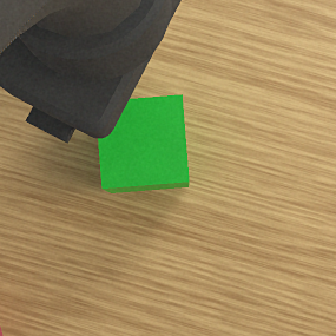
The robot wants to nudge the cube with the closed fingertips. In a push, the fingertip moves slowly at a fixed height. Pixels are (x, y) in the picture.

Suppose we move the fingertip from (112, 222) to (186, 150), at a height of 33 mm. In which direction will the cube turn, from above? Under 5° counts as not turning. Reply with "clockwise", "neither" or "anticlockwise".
anticlockwise
